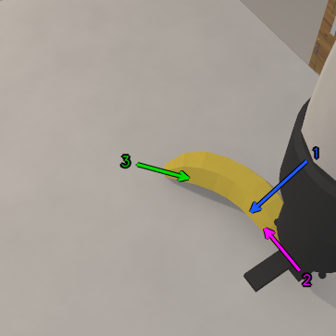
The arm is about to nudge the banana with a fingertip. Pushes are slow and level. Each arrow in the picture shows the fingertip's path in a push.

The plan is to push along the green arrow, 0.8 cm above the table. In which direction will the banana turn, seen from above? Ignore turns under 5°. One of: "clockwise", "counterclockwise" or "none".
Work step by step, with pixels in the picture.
The push goes from (138, 164) to (187, 177).
In the picture, it goes mostly right.
The center of mass is at (235, 188).
The push's line passes through the center of mass.
Pushing right, through the center of mass, slides it with almost no turn.
Answer: none
